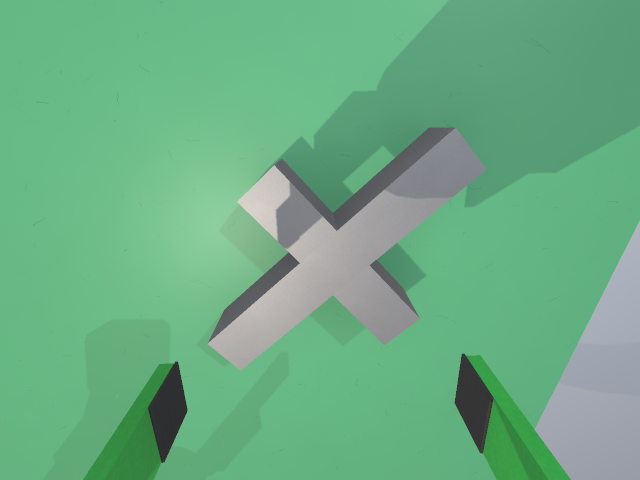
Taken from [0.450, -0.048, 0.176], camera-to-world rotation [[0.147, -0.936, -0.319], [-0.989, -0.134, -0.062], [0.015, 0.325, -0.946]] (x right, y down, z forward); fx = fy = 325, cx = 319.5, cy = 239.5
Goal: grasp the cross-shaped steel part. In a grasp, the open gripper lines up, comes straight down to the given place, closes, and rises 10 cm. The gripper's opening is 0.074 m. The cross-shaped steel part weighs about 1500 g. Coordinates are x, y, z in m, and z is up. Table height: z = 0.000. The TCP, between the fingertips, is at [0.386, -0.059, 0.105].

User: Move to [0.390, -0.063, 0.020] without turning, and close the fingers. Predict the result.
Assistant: It's held firmly, and lifts cleanly.

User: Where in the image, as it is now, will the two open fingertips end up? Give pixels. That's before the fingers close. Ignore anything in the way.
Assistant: [254, 254] and [397, 250]
